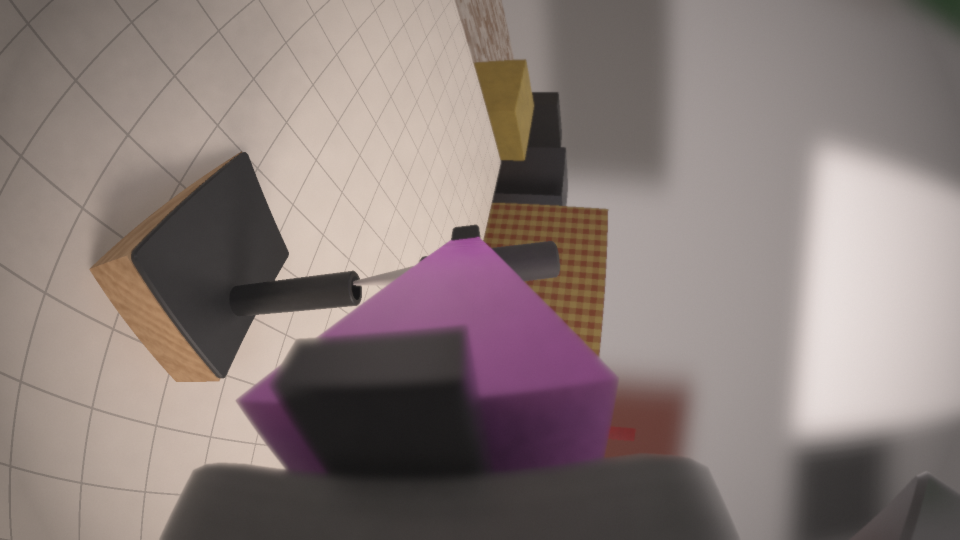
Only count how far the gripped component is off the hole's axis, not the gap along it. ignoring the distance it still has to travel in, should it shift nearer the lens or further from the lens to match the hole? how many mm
further from the lens, 2 mm
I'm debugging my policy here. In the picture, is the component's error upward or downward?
Upward
